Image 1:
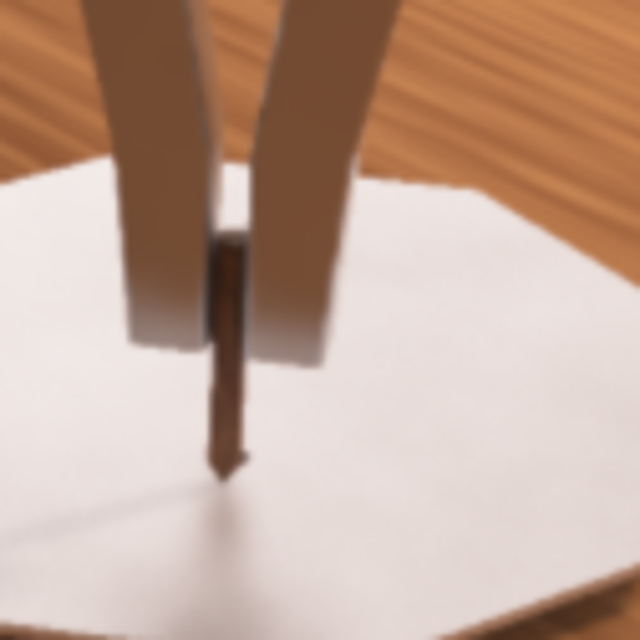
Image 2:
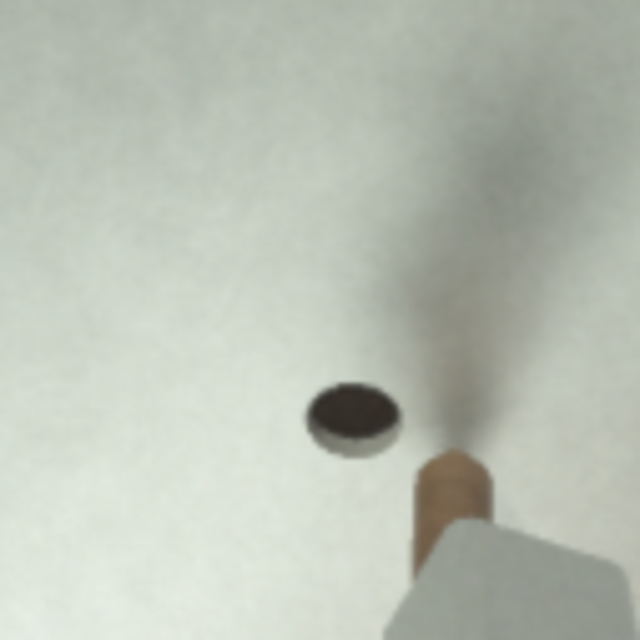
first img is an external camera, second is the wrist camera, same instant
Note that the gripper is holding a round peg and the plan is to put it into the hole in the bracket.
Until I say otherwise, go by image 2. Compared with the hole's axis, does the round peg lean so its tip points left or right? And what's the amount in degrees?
Left, 0.4°
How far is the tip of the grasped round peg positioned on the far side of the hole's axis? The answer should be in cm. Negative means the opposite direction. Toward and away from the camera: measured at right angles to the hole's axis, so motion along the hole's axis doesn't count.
0.18
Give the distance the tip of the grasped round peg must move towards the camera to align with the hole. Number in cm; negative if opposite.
0.18
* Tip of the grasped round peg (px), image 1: (223, 480)
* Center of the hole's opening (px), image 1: (229, 457)
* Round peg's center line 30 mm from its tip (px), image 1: (234, 257)
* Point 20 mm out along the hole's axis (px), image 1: (236, 311)
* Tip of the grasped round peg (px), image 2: (454, 454)
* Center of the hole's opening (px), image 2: (353, 420)
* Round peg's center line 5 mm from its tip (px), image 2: (453, 512)
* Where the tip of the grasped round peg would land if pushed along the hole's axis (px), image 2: (454, 452)
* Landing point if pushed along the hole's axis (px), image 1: (223, 481)
